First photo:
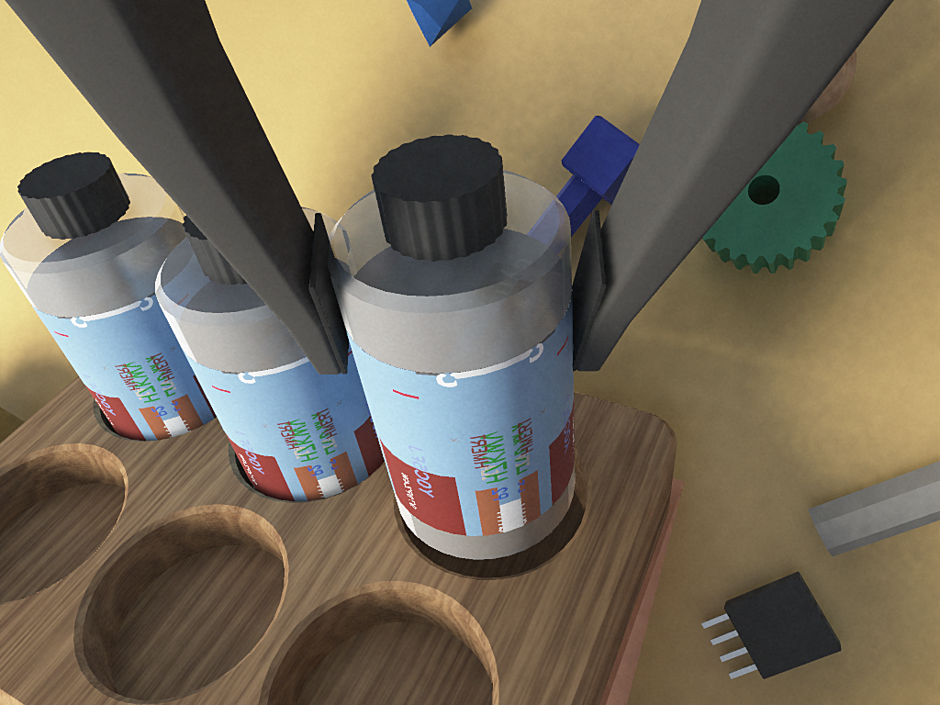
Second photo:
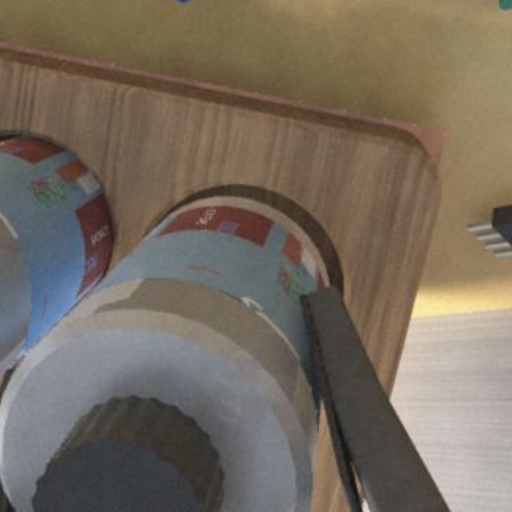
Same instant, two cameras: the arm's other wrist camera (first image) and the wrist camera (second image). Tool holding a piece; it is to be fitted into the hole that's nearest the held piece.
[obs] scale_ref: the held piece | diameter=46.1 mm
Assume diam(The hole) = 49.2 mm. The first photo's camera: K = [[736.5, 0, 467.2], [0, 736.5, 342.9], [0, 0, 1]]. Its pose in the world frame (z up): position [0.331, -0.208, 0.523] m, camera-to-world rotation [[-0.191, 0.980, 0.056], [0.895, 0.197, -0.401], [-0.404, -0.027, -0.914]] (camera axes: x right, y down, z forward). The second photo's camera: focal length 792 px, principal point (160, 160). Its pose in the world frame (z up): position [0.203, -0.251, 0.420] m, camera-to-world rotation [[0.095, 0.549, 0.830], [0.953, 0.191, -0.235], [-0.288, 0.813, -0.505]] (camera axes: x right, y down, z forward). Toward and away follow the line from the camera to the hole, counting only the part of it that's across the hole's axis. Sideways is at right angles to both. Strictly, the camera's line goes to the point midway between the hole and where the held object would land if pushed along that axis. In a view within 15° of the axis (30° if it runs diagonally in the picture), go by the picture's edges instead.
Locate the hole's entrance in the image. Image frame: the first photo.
(491, 489)

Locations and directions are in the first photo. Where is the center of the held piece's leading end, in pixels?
(485, 484)

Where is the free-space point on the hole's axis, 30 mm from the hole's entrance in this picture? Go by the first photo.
(480, 412)

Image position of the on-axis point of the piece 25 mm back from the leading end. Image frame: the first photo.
(475, 420)

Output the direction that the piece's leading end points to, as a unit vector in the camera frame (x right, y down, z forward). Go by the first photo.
[0.11, 0.73, 0.68]

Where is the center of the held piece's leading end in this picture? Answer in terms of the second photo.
(230, 290)

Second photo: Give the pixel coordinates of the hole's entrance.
(238, 286)

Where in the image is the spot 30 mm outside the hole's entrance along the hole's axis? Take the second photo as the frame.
(216, 332)

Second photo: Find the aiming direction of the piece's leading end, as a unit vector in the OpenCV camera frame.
[0.24, -0.16, 0.96]

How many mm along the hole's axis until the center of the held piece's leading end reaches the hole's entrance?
2.2 mm

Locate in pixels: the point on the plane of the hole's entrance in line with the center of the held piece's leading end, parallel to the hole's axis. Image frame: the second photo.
(232, 287)

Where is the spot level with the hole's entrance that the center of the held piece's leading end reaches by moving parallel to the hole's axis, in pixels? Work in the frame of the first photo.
(486, 489)

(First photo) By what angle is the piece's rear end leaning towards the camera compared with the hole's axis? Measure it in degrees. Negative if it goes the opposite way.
0

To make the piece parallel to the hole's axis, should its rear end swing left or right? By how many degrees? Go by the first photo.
0°

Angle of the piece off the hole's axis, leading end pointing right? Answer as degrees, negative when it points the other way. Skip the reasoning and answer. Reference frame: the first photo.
0

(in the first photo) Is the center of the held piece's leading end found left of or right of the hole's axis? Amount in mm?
1.4 mm left

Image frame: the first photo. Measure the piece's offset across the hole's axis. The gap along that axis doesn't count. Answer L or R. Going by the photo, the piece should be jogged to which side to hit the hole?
R

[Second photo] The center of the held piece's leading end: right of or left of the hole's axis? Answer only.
left

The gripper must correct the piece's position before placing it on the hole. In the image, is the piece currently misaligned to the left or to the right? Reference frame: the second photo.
To the left
